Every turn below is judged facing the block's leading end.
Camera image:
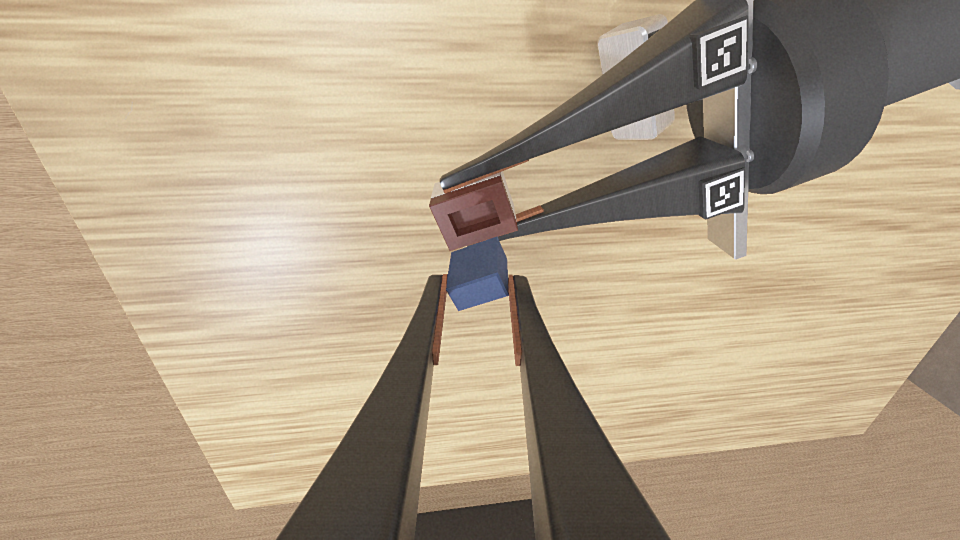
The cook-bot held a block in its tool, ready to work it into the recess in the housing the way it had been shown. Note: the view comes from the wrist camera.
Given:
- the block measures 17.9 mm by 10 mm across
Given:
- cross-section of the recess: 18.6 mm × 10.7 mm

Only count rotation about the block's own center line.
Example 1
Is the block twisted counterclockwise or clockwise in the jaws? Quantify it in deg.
23.6° clockwise
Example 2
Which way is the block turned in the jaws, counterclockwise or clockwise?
Clockwise
